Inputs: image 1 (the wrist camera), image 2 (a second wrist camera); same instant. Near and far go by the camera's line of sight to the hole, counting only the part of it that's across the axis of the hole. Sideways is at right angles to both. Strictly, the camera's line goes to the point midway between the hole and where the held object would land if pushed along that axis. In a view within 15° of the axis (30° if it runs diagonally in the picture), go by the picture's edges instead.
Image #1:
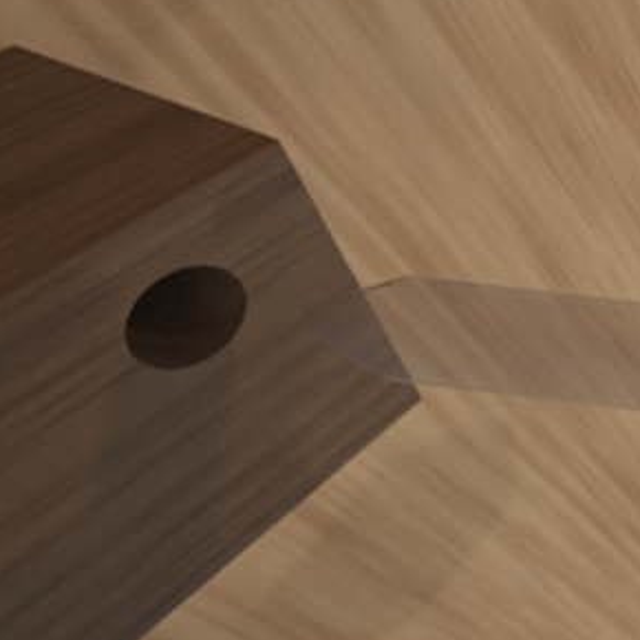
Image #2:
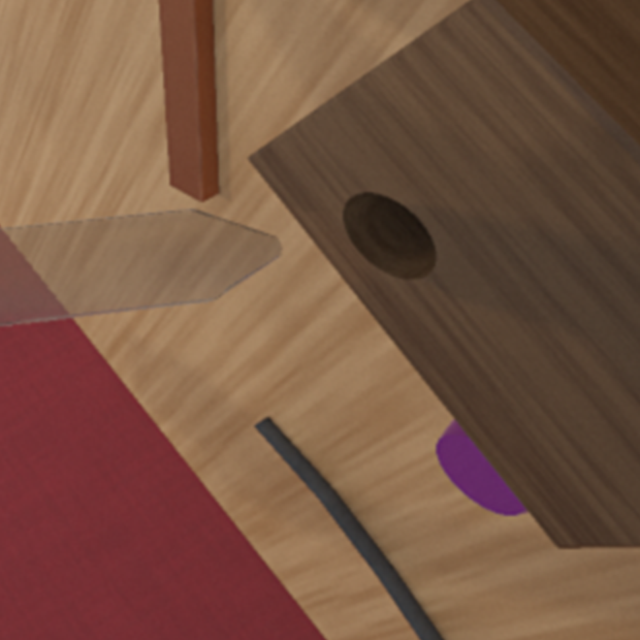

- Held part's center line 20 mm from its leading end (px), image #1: (466, 335)
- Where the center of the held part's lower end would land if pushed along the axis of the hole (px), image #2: (353, 202)
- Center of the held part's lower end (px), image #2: (273, 246)
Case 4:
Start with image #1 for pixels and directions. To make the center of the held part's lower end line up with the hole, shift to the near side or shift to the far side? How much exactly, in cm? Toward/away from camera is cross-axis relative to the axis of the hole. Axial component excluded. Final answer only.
0.2 cm to the near side
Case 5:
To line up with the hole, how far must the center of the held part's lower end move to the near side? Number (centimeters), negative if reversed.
0.2
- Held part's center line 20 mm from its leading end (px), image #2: (145, 260)
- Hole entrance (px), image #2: (387, 236)
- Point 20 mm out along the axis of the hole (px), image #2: (280, 296)
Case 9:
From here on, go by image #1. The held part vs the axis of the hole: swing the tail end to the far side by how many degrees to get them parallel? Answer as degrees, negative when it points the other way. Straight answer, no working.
-12
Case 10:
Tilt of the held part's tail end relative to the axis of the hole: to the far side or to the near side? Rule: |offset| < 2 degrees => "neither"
Far side
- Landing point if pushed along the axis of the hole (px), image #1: (231, 281)
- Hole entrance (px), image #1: (188, 317)
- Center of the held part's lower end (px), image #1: (310, 316)
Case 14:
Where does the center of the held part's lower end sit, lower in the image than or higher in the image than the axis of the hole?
Higher
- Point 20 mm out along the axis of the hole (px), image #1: (295, 366)
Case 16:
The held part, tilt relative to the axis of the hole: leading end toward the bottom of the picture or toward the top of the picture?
Down
